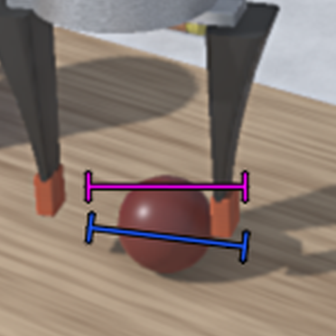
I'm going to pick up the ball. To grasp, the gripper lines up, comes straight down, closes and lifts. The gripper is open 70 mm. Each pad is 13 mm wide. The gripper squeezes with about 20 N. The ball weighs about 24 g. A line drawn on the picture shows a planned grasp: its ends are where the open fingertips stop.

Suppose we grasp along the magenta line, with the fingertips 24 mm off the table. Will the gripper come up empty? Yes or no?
Yes
